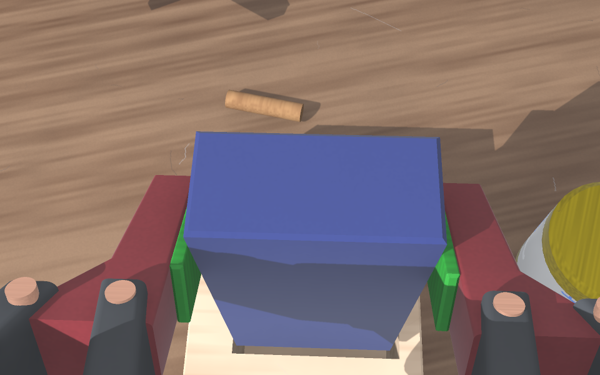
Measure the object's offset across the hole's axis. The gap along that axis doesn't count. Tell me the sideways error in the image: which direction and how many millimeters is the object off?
Left, 1 mm

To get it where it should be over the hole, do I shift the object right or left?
right

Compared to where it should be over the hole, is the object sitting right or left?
left

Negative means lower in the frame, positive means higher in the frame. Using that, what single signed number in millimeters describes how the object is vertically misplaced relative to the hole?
-1 mm
